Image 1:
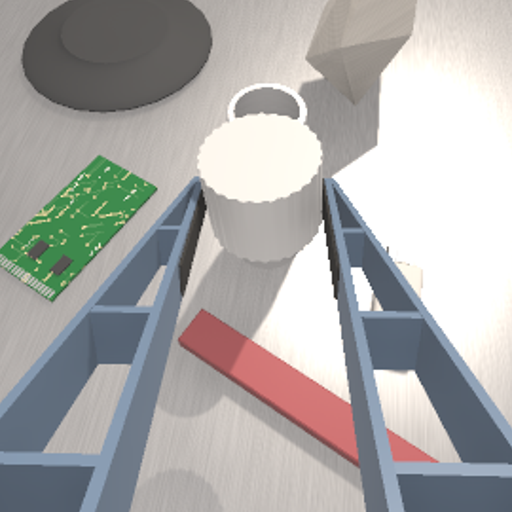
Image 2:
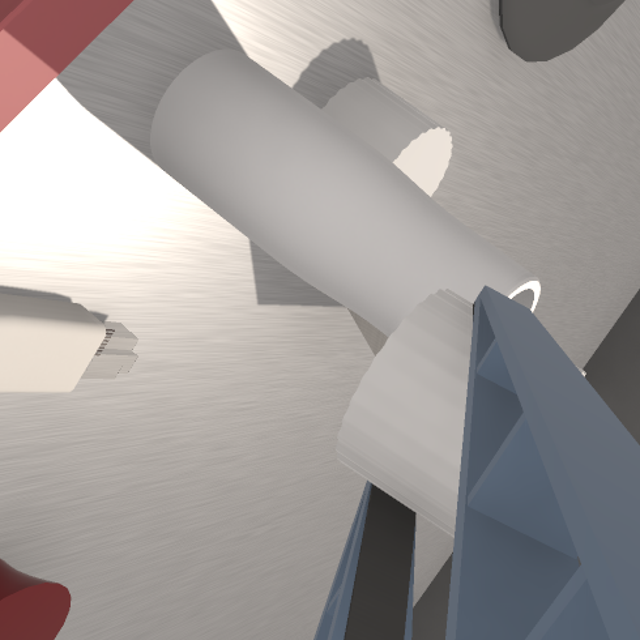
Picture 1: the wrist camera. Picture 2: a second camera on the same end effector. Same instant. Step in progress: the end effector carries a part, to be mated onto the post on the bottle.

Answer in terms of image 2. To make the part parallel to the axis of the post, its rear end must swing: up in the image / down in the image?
Down

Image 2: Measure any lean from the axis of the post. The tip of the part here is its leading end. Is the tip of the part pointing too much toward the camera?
Yes

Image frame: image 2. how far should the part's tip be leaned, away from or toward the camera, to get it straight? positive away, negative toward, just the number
+4°

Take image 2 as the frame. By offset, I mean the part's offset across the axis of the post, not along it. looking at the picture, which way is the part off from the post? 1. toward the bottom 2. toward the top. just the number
1

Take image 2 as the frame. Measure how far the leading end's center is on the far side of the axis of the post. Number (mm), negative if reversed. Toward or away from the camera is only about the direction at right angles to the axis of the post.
-39

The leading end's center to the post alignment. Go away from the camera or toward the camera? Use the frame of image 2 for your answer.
Away
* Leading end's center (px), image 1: (266, 215)
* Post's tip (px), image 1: (266, 110)
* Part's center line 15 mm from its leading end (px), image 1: (262, 179)
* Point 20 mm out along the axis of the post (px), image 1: (266, 64)
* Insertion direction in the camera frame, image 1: [0.01, 0.59, 0.81]
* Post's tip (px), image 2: (498, 335)
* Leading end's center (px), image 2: (397, 377)
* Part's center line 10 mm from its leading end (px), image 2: (450, 411)
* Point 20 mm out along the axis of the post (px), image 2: (580, 397)
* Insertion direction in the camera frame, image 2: [-0.75, -0.60, 0.27]
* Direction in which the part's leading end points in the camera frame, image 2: [-0.83, -0.52, 0.21]
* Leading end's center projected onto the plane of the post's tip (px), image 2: (387, 369)
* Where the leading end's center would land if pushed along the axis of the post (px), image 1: (266, 219)
